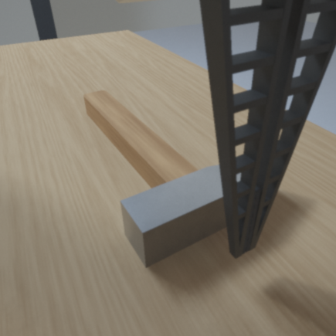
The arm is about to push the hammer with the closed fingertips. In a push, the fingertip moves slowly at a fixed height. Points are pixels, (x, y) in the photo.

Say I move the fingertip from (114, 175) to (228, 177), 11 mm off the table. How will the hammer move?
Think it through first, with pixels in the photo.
In the photo, it goes mostly right.
The center of mass is at (187, 195).
The push's line passes above the center of mass.
Pushing right, above the center of mass, turns it clockwise.
Answer: It slides, and turns clockwise by about 60° (seen from above).
